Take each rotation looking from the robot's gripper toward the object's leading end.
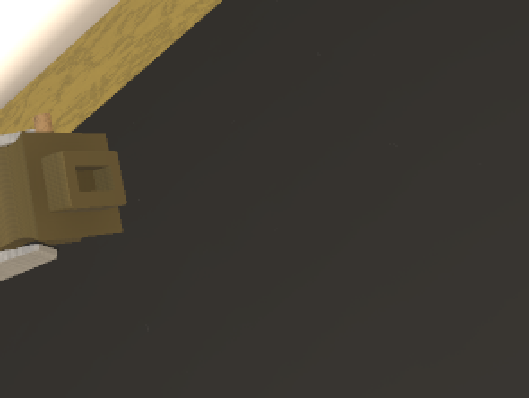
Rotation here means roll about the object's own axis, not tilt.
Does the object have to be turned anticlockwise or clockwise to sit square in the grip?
Anticlockwise
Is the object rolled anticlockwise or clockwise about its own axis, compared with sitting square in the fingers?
Clockwise
